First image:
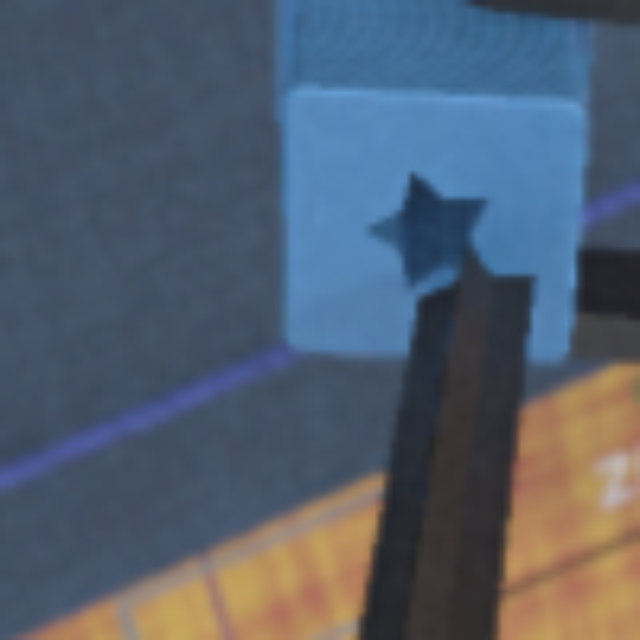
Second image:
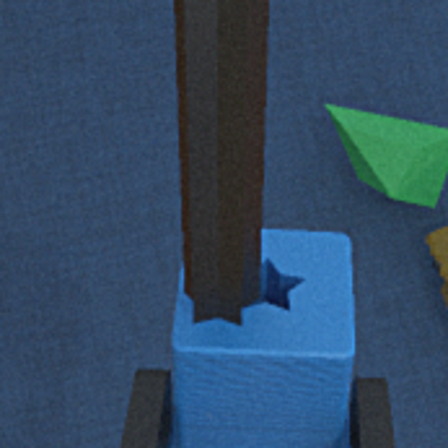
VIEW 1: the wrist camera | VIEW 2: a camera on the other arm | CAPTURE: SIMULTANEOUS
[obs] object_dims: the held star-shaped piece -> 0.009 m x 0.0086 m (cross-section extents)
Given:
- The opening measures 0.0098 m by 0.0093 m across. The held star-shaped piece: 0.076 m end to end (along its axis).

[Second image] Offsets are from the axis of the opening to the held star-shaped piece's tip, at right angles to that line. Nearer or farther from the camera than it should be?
nearer
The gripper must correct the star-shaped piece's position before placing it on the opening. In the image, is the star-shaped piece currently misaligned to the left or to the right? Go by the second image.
To the left
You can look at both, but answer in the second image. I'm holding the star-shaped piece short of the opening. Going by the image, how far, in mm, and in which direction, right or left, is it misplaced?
5.4 mm, left
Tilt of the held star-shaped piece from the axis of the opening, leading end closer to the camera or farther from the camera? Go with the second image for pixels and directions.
Closer
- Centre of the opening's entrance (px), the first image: (431,233)
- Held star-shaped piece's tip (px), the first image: (481,303)
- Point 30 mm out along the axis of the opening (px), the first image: (428,447)
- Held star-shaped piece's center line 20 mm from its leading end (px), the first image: (462,443)
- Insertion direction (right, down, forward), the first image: [-0.04, -0.63, 0.78]
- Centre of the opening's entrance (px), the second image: (266,286)
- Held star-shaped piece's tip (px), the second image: (220,303)
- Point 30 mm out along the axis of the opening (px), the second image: (275,67)
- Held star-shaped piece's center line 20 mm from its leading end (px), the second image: (220,157)
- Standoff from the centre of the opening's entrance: 0.6 mm
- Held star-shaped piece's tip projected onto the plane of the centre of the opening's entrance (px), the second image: (220,307)
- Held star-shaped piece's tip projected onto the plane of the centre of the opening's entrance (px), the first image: (481,300)
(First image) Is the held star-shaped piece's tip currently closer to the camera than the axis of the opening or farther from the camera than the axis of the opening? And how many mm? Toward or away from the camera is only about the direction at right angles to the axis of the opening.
5.4 mm farther
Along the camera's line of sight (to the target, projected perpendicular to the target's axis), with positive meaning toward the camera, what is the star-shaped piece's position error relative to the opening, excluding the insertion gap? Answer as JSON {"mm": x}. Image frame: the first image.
{"mm": -5.4}
